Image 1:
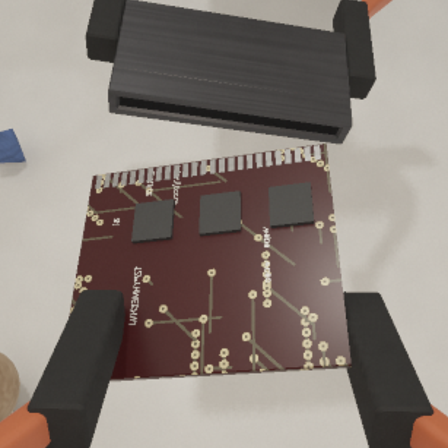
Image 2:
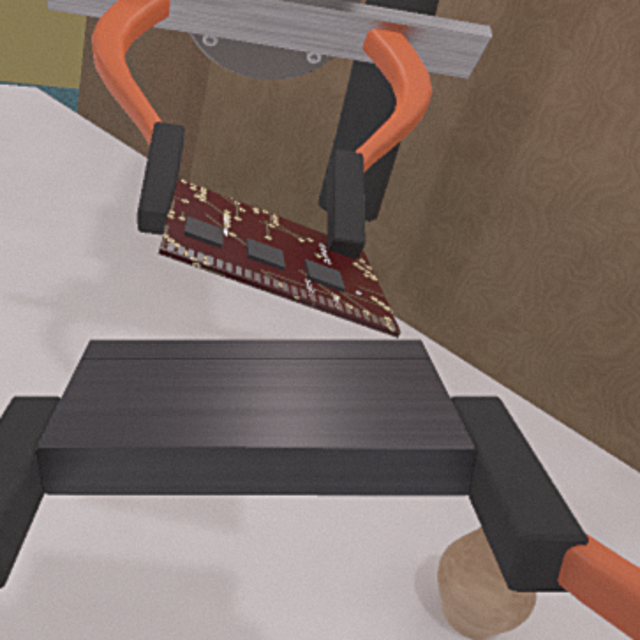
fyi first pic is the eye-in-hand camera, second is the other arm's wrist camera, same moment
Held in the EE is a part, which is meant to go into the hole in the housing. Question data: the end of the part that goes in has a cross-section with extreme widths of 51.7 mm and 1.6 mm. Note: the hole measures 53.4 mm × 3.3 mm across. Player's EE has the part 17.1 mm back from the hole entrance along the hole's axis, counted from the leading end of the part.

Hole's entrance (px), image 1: (230, 118)
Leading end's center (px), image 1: (205, 161)
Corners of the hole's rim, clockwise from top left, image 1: (118, 98), (340, 129), (335, 137), (119, 107)
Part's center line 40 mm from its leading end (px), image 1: (199, 341)
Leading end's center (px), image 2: (283, 294)
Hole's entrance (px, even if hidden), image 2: (254, 359)
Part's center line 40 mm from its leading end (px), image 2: (273, 224)
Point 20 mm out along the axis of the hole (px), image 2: (254, 312)
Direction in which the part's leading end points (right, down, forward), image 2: [0.02, 0.47, -0.89]
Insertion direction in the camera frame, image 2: [-0.01, 0.42, -0.91]
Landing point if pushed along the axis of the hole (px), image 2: (287, 334)
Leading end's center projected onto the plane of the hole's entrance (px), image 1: (210, 100)
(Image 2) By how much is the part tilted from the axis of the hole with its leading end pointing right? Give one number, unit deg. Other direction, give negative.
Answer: 1
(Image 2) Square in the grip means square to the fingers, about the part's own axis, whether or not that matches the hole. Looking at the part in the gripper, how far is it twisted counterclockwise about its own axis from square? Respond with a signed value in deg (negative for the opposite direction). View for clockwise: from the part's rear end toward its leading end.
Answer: 13
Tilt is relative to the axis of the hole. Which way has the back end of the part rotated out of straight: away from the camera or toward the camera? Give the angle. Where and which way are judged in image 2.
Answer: Toward the camera, 3°
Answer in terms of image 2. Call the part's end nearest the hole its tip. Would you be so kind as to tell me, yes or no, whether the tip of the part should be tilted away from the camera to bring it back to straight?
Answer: No
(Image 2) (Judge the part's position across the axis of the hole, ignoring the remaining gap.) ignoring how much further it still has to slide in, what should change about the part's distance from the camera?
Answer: make it farther
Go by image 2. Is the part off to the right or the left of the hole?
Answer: It's off to the right.
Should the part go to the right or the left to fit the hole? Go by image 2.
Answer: It should go to the left.
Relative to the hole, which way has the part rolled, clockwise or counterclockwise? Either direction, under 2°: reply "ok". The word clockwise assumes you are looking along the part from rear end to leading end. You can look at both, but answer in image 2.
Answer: Counterclockwise
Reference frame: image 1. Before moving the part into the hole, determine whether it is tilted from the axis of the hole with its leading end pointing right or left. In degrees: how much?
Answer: Left, 2°
